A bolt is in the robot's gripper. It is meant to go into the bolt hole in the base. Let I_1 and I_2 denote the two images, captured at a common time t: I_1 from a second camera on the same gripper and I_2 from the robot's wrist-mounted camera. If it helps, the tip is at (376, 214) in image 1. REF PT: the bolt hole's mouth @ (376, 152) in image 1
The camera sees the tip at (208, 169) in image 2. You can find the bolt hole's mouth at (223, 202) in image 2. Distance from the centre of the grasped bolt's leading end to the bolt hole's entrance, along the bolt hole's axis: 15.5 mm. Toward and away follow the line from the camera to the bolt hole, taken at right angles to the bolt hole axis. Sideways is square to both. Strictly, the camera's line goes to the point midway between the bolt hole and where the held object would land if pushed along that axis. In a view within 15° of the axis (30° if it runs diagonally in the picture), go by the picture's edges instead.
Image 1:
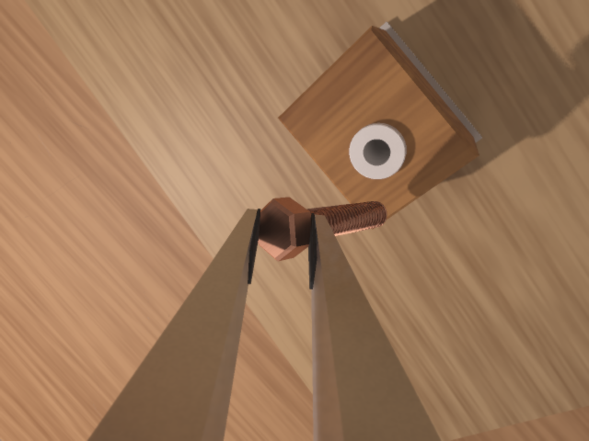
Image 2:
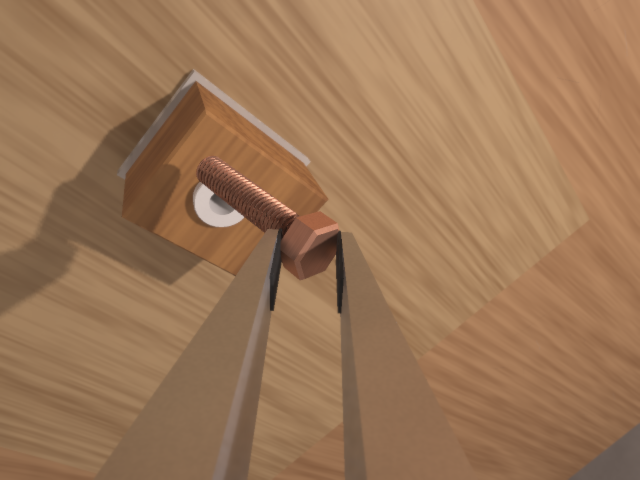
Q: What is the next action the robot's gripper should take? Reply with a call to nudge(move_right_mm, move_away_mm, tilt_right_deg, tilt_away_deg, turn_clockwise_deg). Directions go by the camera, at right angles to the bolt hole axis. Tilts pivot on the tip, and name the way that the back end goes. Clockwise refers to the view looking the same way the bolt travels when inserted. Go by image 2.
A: nudge(2.1, 24.1, -26, -12, 0)

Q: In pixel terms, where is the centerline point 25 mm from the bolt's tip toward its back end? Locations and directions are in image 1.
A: (340, 219)

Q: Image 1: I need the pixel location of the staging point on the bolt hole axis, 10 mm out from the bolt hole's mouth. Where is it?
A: (373, 157)

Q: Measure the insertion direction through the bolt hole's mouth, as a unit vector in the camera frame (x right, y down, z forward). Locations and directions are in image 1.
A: [0.33, -0.33, 0.88]

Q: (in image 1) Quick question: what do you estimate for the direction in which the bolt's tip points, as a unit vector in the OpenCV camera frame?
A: [0.71, -0.08, 0.70]

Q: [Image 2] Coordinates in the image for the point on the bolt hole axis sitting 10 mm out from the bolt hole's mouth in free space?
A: (226, 213)

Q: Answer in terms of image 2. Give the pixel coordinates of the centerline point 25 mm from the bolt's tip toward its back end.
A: (248, 199)

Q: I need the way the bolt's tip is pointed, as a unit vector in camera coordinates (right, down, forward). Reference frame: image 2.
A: [-0.69, -0.50, 0.53]

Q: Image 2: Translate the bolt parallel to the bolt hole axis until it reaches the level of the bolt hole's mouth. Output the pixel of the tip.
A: (204, 153)

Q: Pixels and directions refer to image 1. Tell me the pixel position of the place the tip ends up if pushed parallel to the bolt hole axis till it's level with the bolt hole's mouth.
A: (381, 203)

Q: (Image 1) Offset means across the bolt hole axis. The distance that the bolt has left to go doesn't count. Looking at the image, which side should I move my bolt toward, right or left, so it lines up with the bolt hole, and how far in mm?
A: Left, 12.8 mm
